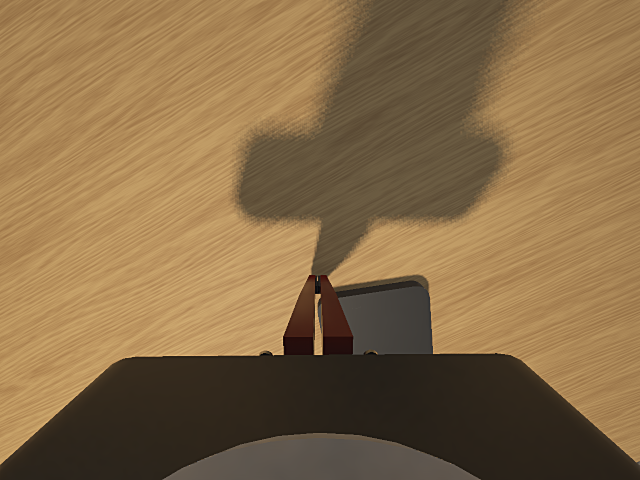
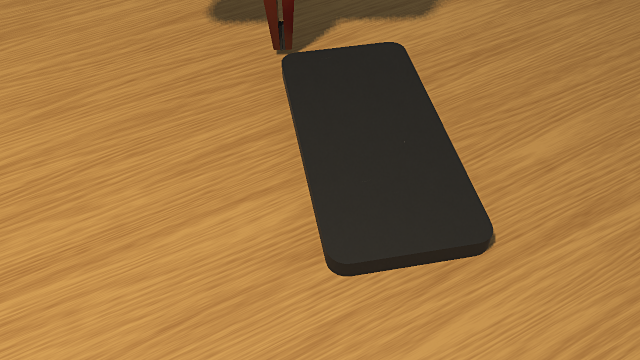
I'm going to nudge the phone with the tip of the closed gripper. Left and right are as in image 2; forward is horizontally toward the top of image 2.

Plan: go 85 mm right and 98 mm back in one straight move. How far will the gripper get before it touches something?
About 12 mm
